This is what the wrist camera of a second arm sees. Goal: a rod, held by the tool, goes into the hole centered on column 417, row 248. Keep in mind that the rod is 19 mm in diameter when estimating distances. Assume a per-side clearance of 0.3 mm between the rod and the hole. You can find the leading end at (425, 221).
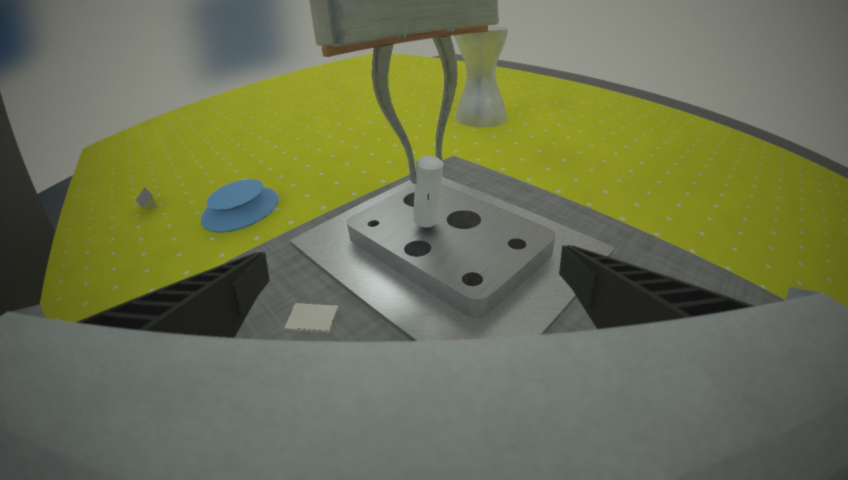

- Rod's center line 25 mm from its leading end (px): (427, 193)
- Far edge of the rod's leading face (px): (425, 215)
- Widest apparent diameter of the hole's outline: 27 px
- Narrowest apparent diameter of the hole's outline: 16 px
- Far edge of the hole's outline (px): (417, 240)
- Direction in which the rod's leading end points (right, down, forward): [-0.05, 0.79, 0.61]
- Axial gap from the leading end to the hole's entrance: 3.1 mm
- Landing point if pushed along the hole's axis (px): (425, 225)
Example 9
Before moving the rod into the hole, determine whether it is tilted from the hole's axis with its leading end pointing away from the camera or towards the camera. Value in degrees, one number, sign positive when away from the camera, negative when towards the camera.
4
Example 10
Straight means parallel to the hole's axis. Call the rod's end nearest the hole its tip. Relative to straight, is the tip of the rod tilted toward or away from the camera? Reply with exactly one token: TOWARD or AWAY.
AWAY
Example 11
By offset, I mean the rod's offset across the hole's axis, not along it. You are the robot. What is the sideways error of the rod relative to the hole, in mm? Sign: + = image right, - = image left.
+7.1 mm
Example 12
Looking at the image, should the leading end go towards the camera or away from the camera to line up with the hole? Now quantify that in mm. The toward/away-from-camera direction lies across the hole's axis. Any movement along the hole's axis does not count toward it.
29.4 mm towards
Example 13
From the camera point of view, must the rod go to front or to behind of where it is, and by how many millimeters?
To front, 29.4 mm
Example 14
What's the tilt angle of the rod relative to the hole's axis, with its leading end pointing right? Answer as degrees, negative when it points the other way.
-6
